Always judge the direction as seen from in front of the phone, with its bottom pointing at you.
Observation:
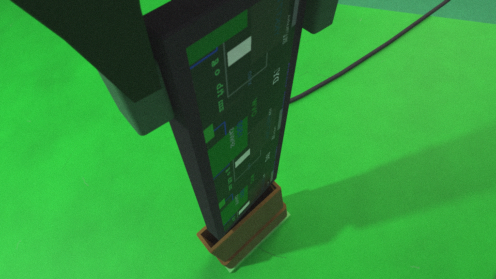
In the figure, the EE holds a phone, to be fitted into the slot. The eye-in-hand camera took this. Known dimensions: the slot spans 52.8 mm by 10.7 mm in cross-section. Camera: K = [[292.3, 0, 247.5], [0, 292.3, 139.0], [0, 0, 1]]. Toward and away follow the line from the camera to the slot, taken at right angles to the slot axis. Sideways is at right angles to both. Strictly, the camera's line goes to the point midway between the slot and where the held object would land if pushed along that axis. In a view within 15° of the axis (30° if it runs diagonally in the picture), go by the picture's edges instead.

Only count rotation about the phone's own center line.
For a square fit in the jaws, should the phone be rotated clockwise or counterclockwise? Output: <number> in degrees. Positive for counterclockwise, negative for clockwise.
+8.0
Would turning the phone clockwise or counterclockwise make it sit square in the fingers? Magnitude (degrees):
Counterclockwise, 8.0 degrees
